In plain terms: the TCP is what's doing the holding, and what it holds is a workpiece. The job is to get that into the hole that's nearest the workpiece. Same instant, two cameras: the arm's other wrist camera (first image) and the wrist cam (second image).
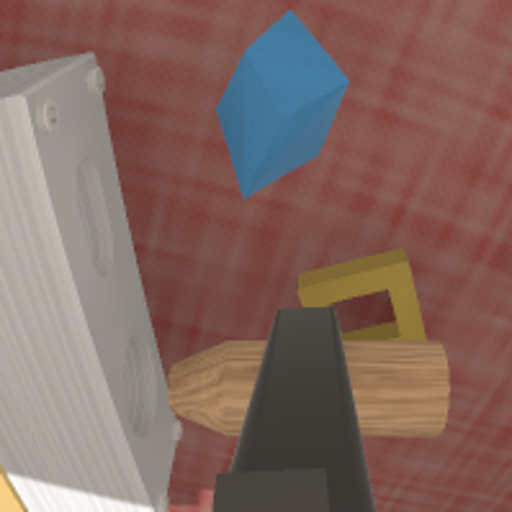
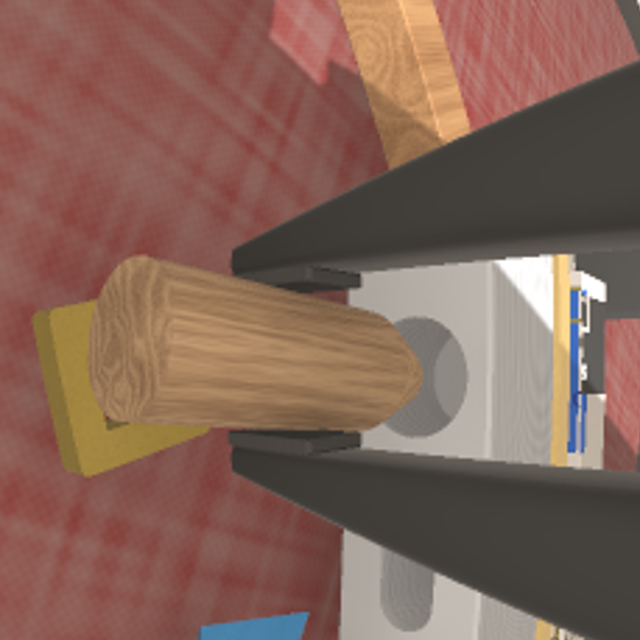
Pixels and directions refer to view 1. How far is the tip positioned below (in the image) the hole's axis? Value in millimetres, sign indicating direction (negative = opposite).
1.1
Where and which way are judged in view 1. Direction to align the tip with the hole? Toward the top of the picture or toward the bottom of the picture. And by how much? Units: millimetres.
1.1 mm up
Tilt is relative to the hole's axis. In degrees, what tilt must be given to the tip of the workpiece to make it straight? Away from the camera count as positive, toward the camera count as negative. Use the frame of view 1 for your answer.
+4°
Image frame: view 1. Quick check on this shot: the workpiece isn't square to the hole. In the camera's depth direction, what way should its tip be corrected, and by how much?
Away from the camera, 4°
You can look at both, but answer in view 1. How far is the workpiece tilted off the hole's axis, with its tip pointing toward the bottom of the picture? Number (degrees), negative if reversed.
-2
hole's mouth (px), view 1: (140, 384)
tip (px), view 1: (172, 388)
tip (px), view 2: (399, 377)
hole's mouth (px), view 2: (414, 377)
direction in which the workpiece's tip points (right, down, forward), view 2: [0.70, 0.10, 0.70]
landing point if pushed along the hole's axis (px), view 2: (421, 377)
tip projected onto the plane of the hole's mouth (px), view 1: (139, 389)
